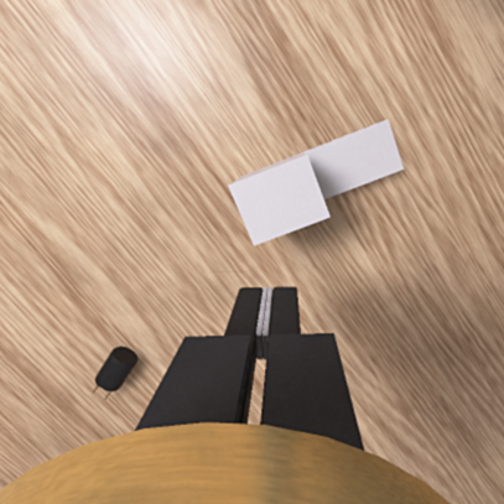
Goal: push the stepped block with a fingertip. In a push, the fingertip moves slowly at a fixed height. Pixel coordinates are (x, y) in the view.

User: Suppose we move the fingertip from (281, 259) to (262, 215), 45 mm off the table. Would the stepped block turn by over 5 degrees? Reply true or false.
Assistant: true
